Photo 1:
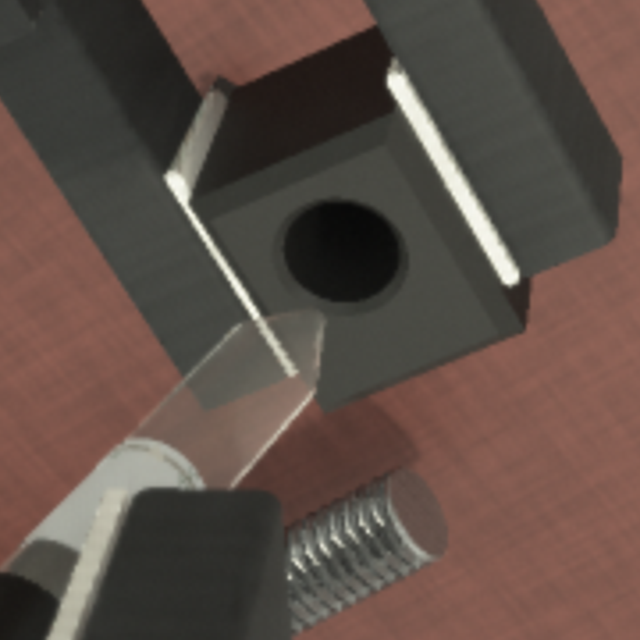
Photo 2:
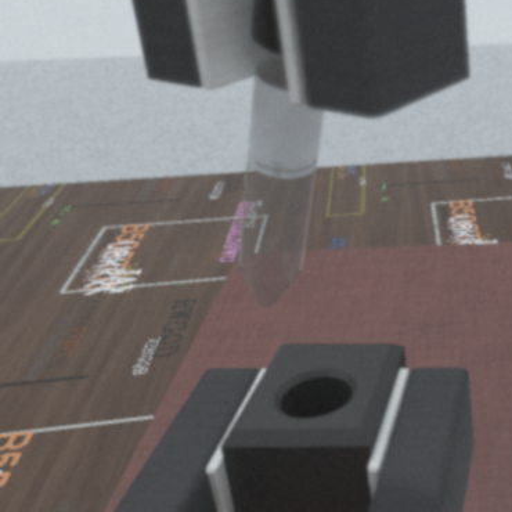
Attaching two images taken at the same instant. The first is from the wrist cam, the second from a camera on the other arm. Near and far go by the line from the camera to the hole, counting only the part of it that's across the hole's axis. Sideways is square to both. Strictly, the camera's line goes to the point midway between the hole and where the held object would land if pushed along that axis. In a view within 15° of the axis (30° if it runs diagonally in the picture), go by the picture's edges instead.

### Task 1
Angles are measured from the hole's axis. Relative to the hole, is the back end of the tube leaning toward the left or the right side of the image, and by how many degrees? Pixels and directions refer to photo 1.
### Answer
Toward the left side, 18 degrees

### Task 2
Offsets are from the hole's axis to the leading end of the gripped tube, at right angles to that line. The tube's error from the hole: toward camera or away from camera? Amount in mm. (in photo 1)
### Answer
Toward camera, 6.3 mm.

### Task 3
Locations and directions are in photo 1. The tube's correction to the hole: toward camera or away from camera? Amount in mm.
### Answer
Away from camera, 6.3 mm.
